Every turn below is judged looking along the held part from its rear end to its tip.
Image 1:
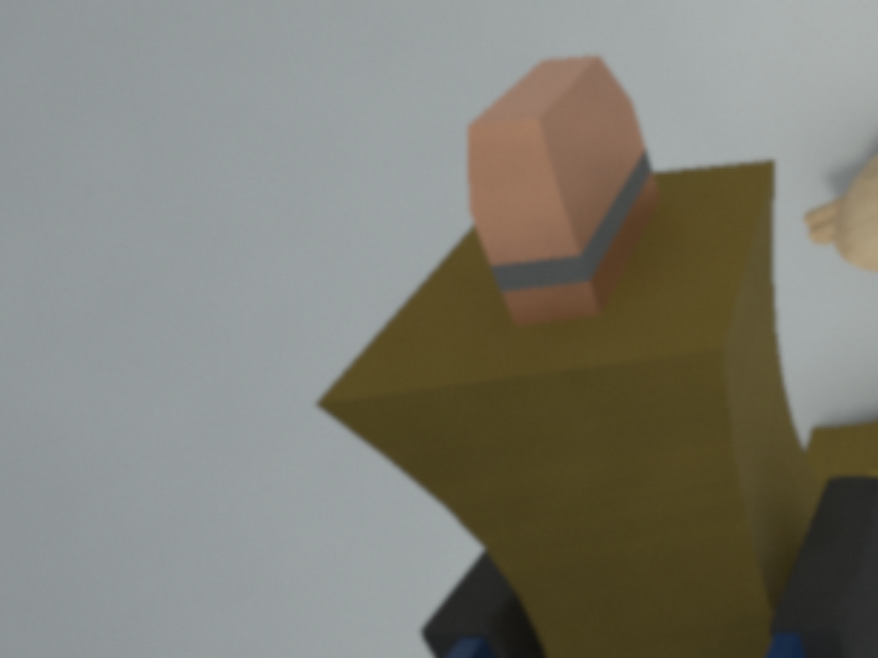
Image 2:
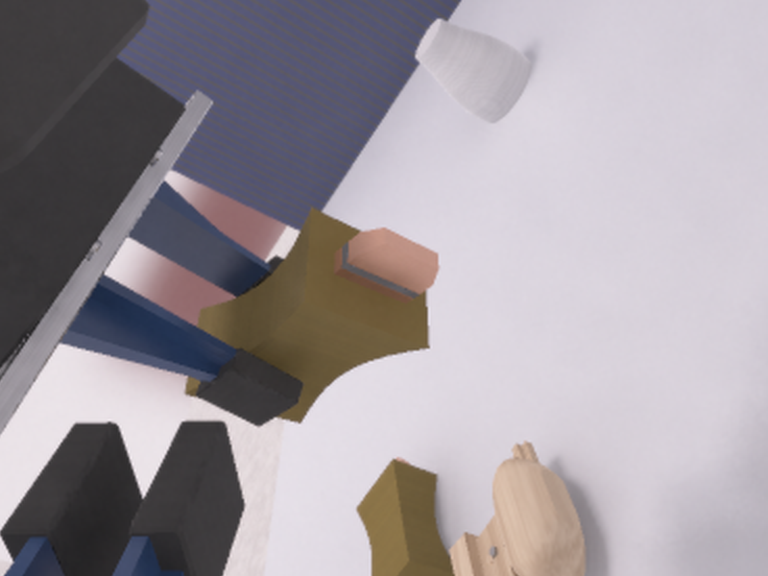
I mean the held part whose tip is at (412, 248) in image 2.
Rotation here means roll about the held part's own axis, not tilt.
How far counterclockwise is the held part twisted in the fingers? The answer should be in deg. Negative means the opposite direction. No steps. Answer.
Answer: -12
